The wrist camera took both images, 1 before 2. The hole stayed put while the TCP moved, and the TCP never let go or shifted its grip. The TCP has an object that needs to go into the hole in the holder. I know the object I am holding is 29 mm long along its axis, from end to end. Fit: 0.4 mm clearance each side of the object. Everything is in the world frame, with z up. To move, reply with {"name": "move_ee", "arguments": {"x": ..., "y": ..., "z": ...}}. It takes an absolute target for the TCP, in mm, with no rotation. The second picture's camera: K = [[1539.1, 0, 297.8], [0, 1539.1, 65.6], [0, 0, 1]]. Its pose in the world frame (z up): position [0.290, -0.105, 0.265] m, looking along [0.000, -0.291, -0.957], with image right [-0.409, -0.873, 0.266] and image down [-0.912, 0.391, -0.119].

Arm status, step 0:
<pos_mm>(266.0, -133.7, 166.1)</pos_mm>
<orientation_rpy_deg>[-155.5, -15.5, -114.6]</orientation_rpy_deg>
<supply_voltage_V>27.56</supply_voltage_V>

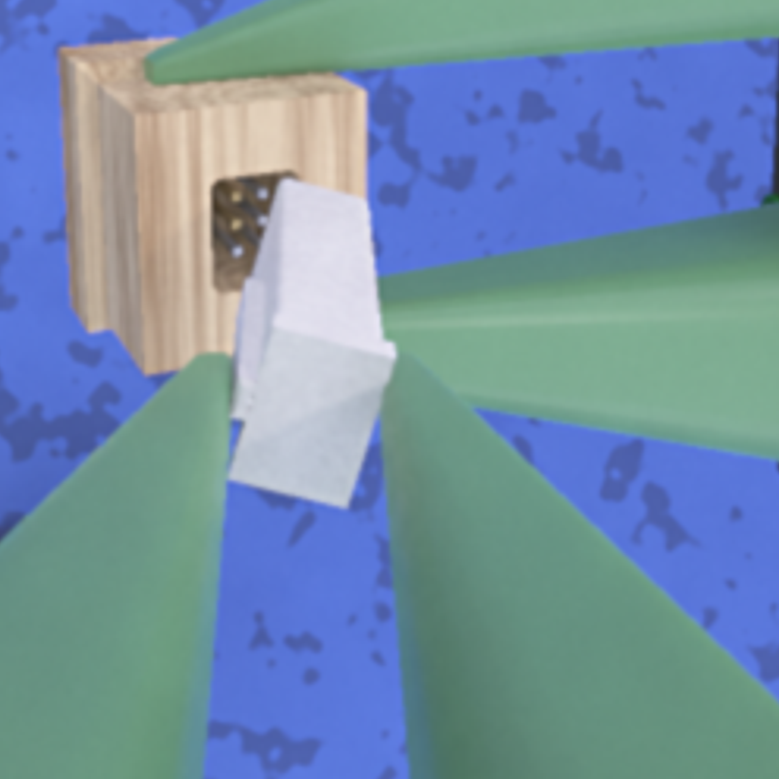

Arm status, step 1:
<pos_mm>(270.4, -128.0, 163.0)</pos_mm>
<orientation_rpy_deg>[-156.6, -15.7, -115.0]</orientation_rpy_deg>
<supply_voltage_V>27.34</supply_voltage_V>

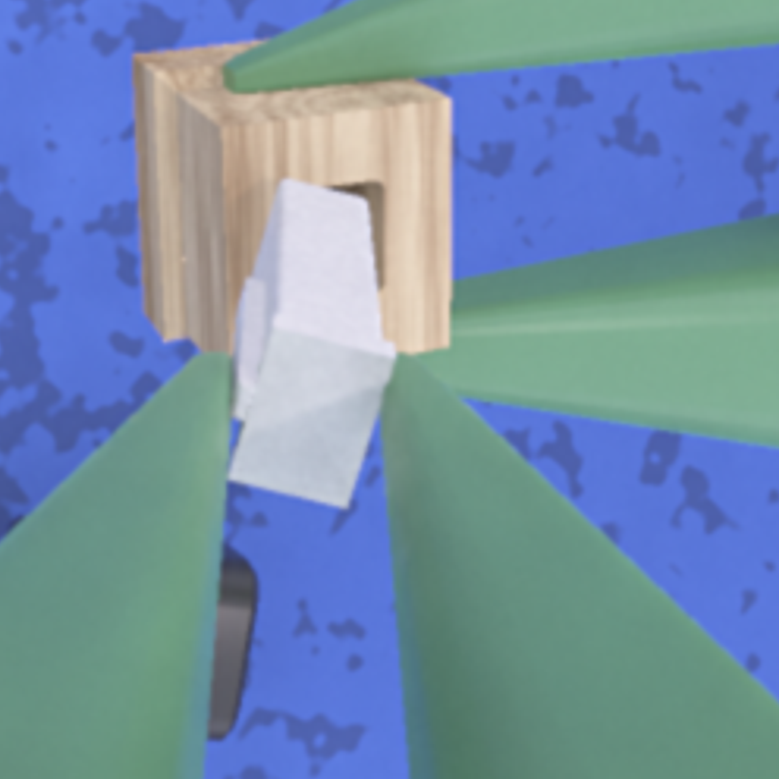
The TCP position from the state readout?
(270.4, -128.0, 163.0)

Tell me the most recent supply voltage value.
27.34 V

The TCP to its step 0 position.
{"name": "move_ee", "arguments": {"x": 266.0, "y": -133.7, "z": 166.1}}
